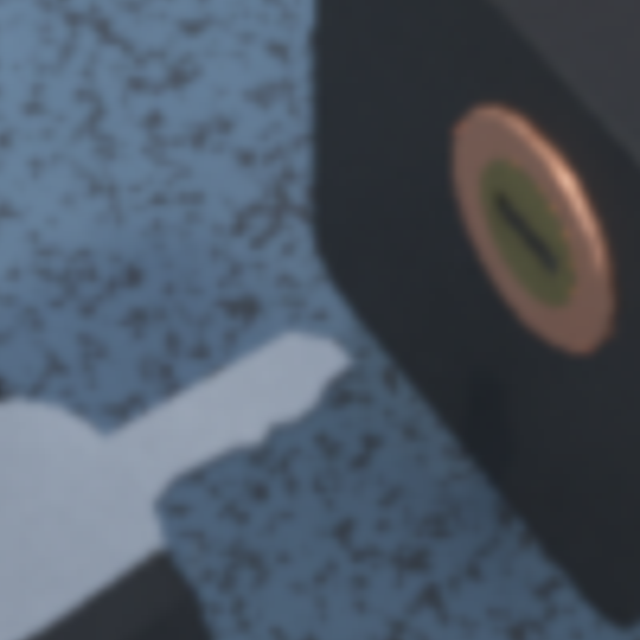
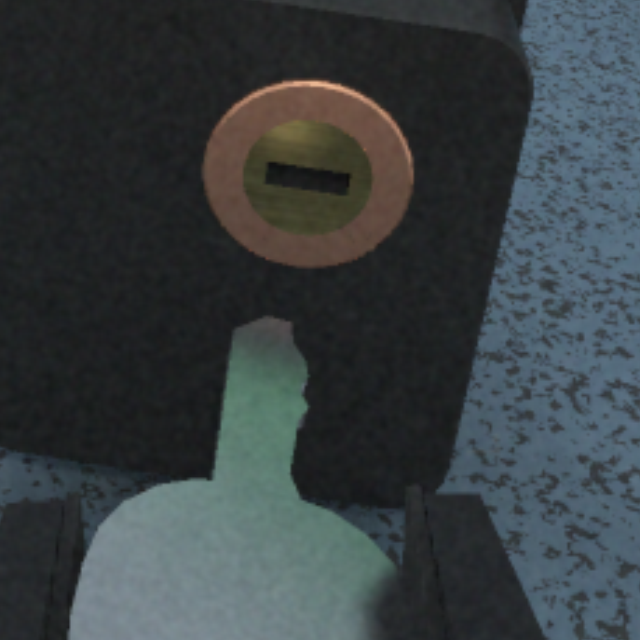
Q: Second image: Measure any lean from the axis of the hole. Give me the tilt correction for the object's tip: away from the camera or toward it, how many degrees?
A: Away from the camera, 4.4°
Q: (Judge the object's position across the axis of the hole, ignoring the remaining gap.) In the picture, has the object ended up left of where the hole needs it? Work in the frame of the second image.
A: Yes
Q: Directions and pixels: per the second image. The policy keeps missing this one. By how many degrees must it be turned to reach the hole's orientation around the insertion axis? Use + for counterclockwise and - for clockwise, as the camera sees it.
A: 5.7°
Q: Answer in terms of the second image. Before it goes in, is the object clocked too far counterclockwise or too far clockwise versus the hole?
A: clockwise
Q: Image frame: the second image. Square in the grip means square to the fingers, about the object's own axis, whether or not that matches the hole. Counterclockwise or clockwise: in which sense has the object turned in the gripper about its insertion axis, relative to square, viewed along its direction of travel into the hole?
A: Clockwise
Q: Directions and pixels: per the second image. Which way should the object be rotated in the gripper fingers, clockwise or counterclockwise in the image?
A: Counterclockwise
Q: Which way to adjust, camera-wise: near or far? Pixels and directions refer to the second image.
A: Near.
